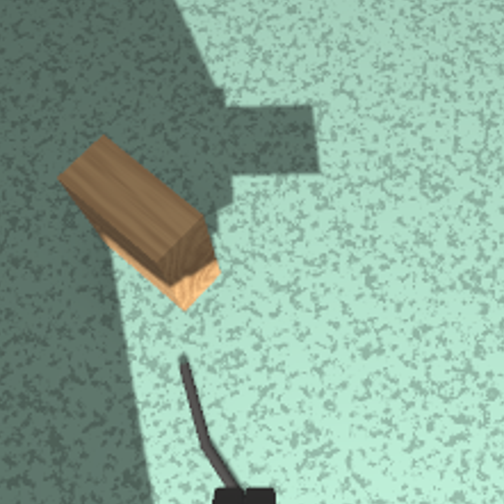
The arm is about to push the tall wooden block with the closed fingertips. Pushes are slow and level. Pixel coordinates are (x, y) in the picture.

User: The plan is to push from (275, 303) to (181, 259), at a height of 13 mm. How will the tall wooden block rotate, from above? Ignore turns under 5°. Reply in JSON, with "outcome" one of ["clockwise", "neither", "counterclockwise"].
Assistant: {"outcome": "neither"}
